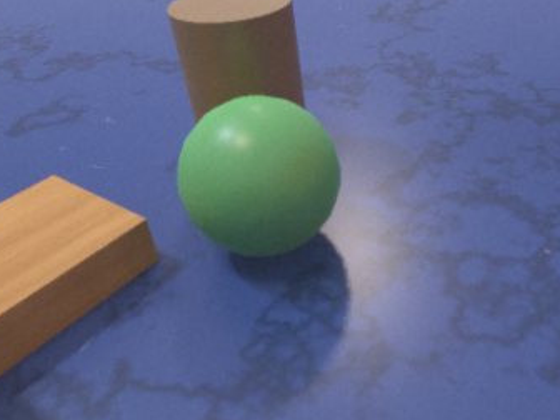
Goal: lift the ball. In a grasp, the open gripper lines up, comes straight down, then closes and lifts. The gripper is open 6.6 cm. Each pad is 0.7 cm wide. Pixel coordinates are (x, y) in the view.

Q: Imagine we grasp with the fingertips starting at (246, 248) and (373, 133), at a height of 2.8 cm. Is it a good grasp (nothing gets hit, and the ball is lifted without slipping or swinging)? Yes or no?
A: No
